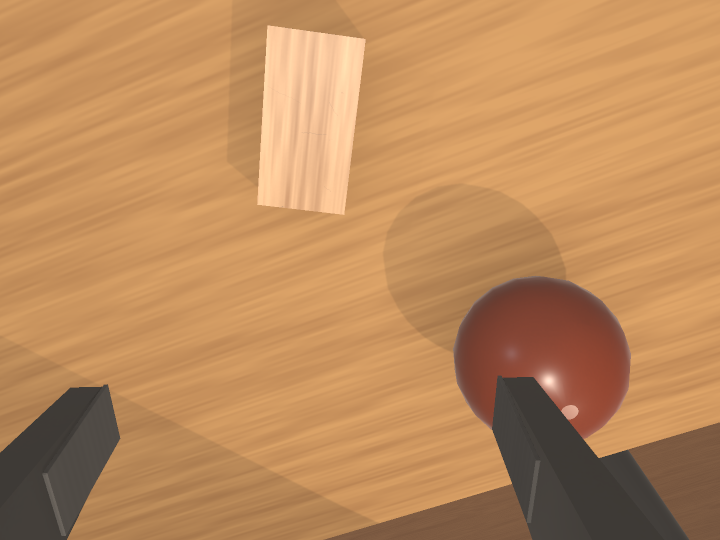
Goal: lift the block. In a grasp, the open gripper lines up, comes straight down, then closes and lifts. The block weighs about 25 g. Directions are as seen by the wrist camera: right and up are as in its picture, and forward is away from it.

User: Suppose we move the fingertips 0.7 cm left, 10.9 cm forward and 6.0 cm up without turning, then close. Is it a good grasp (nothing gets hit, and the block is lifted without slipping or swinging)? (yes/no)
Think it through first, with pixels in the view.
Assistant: Open fingertips: (217, 195) and (412, 192)
Their height above the table: 0.9 cm
Way in: clear.
The fingers overlap it by 1.0 cm from their tips.
Width at the pads: 3.4 cm
Once gripped, the pads press on it head-on.
Weight: about 25 g
Center of mass: (309, 122), 2.9 cm horizontally from the middle of where it's gripped
The pads can hold that.
Answer: yes

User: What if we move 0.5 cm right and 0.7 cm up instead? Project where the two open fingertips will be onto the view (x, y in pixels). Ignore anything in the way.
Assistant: (136, 376) and (516, 367)

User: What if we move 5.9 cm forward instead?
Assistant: (197, 363) and (449, 358)

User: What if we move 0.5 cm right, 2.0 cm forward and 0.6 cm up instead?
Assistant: (170, 367) and (493, 360)
